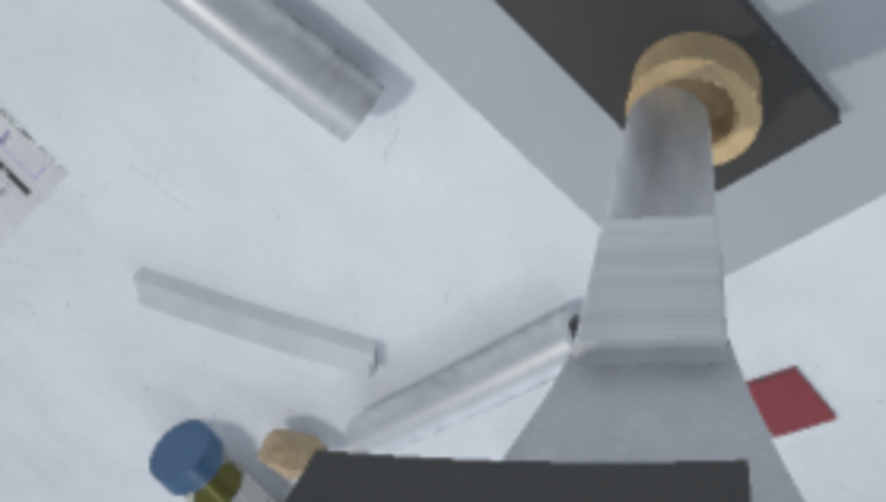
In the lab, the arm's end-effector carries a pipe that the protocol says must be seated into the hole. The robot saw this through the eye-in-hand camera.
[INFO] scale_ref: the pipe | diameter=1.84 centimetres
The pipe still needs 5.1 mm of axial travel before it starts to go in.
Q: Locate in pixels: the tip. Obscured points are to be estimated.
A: (668, 127)
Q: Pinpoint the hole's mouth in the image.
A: (693, 116)
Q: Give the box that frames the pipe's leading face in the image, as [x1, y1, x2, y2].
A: [626, 87, 710, 167]
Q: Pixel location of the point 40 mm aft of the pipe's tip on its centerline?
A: (663, 192)
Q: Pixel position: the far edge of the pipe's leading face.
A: (663, 167)
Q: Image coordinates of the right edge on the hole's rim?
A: (735, 121)
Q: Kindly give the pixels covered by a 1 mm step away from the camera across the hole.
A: 3.6
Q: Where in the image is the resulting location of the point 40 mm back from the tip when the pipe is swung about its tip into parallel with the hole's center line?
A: (650, 256)
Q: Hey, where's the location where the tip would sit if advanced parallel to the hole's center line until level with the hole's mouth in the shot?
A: (670, 114)
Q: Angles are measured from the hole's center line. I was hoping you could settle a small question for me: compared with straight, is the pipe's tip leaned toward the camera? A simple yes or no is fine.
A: No
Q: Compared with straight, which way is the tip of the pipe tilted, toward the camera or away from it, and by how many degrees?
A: Away from the camera, 21°
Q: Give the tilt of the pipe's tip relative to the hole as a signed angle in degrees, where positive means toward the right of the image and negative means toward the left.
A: -2°
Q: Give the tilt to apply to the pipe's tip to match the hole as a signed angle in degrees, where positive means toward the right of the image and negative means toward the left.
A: +2°
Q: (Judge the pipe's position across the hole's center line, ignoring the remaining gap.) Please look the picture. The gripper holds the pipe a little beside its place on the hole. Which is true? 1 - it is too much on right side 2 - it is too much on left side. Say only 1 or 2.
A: 2
